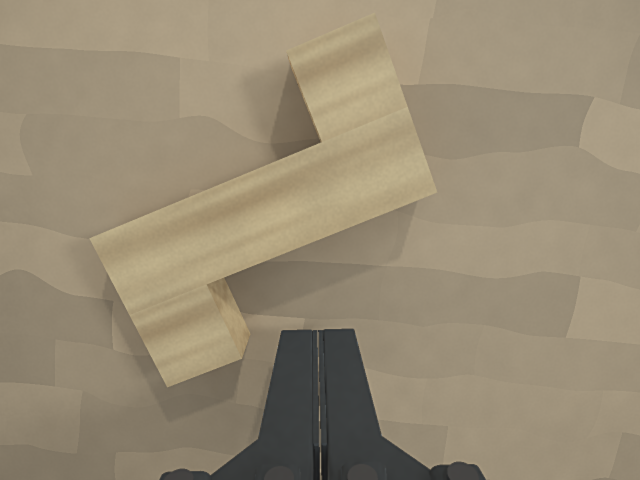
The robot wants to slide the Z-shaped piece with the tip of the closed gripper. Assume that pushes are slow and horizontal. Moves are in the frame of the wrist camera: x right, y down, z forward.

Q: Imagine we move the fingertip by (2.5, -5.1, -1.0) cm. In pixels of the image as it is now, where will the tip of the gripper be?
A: (425, 153)

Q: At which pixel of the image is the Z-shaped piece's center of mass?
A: (265, 211)

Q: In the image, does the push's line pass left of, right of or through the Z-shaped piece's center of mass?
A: Right of it

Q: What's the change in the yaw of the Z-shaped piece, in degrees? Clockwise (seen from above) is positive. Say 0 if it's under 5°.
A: -19
